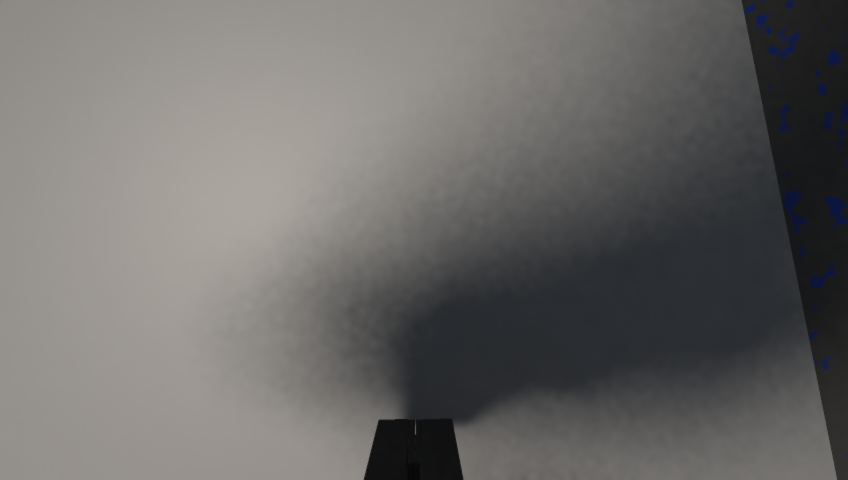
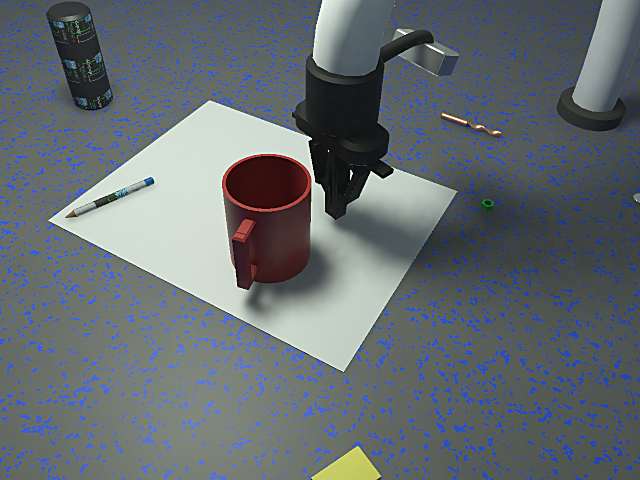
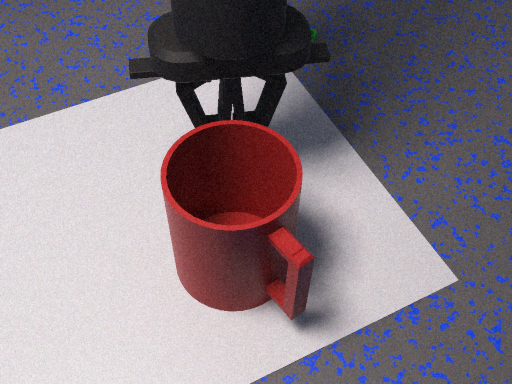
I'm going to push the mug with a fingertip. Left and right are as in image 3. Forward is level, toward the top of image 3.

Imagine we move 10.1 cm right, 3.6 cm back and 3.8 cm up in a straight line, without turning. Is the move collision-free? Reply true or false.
true
